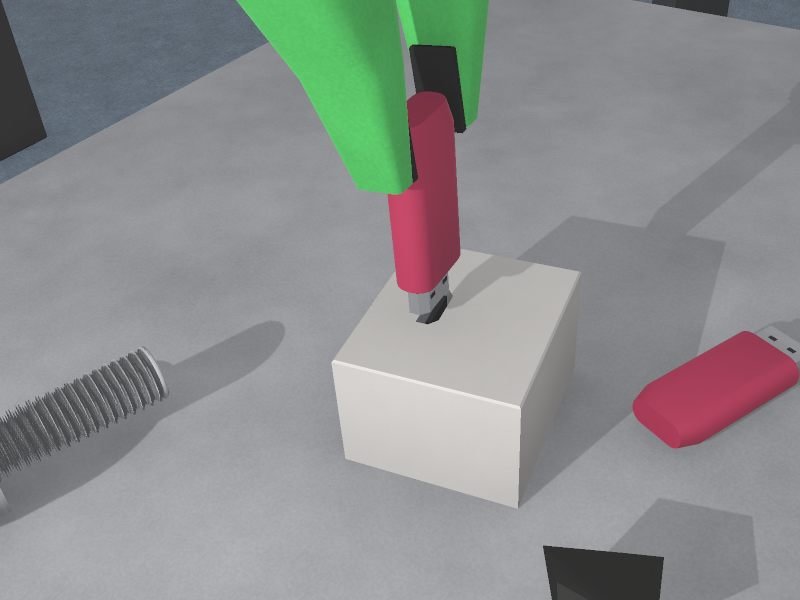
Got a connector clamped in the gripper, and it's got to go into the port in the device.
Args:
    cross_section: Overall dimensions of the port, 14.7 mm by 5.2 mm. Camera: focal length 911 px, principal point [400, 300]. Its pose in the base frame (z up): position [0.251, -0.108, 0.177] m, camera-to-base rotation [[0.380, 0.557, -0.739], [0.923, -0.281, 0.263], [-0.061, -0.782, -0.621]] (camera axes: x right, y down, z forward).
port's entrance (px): [436, 306]
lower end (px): [431, 298]
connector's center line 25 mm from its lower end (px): [425, 213]
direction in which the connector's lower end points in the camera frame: [0.08, 0.78, 0.63]
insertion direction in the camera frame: [0.06, 0.78, 0.62]
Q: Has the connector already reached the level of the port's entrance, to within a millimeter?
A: no
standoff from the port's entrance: 4.7 mm
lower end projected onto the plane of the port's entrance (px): [432, 313]
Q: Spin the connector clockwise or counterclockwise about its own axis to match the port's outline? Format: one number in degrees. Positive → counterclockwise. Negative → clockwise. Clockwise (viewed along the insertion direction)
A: +6
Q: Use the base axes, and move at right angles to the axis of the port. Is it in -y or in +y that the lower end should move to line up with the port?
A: +y
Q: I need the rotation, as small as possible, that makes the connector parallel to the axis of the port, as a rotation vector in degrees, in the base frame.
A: [-1, 0, 0]
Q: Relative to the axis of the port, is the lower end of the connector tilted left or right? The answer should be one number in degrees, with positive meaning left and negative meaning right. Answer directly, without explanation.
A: -1
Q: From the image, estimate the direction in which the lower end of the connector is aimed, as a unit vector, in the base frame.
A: [0.00, 0.02, -1.00]
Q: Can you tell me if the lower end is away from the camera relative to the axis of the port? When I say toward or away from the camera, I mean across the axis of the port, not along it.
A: no
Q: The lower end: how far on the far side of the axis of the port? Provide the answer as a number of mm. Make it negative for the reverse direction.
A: -3.0
